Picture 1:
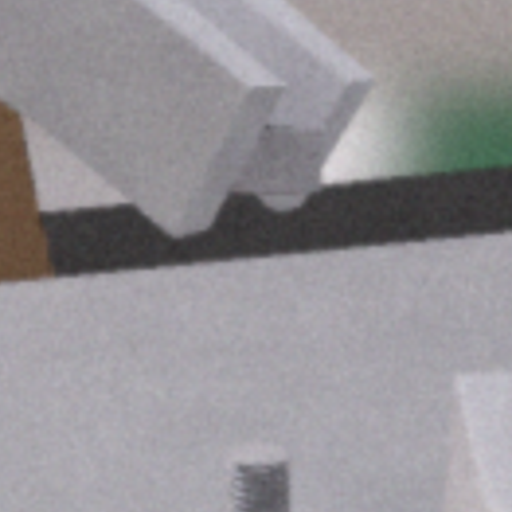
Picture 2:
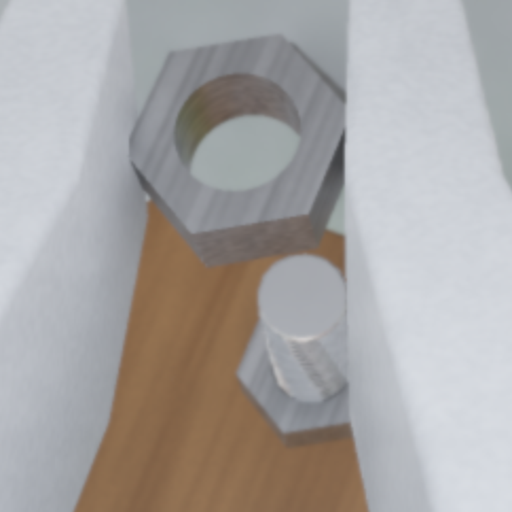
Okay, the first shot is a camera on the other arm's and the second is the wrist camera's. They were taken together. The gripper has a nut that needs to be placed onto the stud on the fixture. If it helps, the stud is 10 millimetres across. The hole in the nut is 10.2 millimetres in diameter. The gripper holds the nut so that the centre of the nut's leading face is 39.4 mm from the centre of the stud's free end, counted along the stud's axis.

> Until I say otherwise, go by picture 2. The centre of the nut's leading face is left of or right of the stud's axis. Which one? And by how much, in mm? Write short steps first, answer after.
Leading end at (250, 170), stud at (303, 296)
Gap along the axis ≈ 39.4 mm
Pushed straight on, it lands at (278, 309)
Its miss has a component of 26.7 px left
Scale that way ≈ 9.47 px/mm
Offset = 26.7 / 9.47 = 2.8 mm
So: 2.8 mm left
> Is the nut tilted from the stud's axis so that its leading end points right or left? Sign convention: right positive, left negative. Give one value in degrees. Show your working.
Leading end at (250, 170)
10 mm back along its center line: (234, 123)
If it were straight, that would be at (241, 123)
The difference has a component of 6.2 px left
At about 12.68 px/mm, that's 6.2 / 12.68 = 0.5 mm
Its back end leans asin(0.5 / 10) = 3° that way, so its leading end points right
So: +3
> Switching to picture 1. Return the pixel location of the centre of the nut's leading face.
(258, 188)
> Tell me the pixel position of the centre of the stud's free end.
(259, 453)
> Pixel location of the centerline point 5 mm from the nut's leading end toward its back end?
(259, 152)
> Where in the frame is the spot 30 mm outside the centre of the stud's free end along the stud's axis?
(258, 258)
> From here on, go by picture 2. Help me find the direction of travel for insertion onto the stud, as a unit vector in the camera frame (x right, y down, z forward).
[-0.03, 0.40, 0.92]
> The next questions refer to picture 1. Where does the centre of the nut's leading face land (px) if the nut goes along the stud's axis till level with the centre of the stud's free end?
(260, 446)
